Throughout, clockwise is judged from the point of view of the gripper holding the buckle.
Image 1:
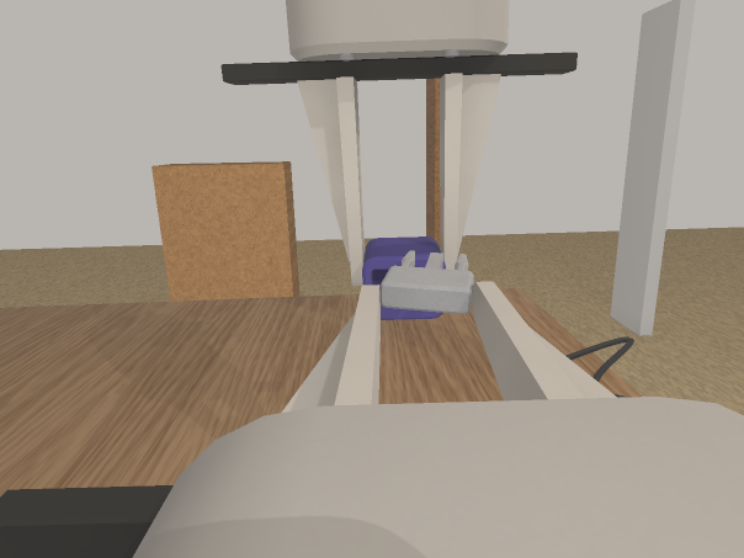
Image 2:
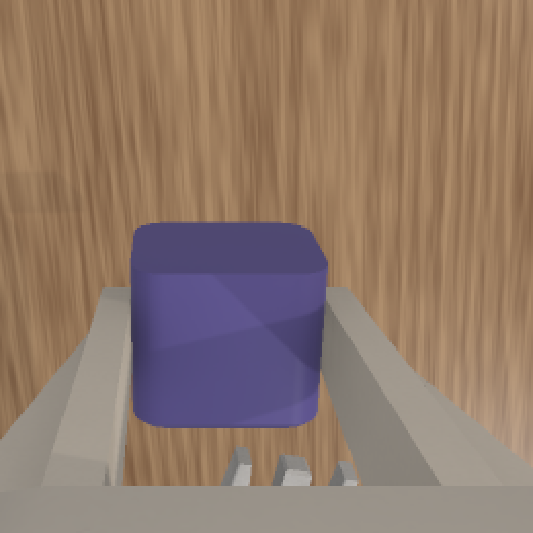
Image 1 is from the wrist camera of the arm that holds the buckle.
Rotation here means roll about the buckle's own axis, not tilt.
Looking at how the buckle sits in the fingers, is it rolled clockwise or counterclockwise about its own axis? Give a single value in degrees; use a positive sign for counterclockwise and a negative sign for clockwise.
-2
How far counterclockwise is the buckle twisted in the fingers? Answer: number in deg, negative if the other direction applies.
-2
